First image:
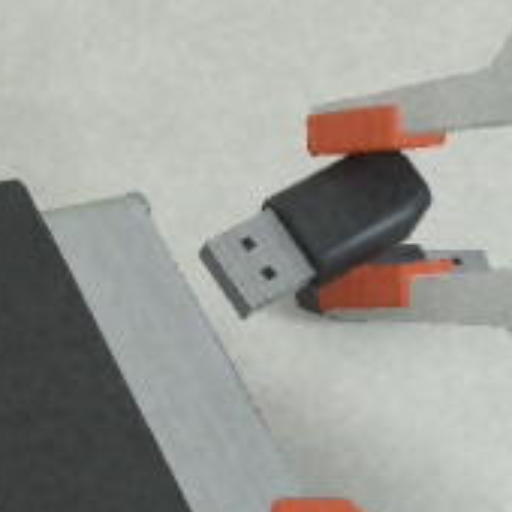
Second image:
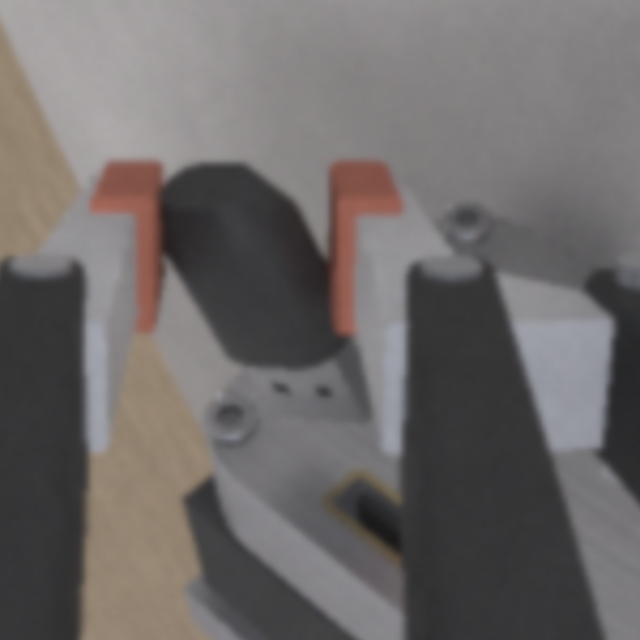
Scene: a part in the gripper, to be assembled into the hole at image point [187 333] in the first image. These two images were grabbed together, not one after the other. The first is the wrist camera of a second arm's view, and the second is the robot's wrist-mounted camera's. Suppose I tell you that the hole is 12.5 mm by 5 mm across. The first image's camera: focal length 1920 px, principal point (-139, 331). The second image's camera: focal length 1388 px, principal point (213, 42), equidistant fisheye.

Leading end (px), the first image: (222, 281)
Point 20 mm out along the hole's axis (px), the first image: (319, 305)
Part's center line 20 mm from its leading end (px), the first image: (333, 221)
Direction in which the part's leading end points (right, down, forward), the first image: [-0.86, 0.45, -0.23]
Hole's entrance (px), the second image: (384, 519)
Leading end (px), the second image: (327, 405)
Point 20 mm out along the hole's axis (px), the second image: (376, 415)
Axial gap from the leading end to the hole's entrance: 10.0 mm
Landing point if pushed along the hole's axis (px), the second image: (333, 456)
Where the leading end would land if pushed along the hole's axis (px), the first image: (158, 295)
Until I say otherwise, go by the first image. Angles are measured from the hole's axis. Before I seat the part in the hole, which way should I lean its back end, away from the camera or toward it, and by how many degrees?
Toward the camera, by 3 degrees.
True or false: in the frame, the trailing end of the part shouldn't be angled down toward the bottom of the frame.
False
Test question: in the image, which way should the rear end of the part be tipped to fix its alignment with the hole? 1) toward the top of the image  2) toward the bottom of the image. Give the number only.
2
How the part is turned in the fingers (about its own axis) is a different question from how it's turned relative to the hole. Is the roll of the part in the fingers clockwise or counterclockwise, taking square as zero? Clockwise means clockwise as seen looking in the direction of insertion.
Clockwise
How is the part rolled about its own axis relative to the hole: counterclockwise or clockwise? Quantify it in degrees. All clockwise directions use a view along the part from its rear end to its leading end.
24 degrees counterclockwise
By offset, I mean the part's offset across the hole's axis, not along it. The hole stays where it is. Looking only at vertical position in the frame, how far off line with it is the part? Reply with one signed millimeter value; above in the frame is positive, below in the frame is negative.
+6.1 mm
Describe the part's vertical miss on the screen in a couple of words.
Too far up
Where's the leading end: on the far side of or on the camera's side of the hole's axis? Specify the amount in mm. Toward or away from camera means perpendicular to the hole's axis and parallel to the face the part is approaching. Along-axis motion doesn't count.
8.8 mm to the far side
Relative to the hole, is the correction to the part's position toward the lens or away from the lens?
Toward the lens
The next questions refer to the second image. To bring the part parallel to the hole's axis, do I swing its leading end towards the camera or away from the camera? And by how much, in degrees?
5 degrees away
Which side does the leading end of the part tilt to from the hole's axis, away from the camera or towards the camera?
Towards
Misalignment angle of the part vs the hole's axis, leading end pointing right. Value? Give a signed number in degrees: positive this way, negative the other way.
15
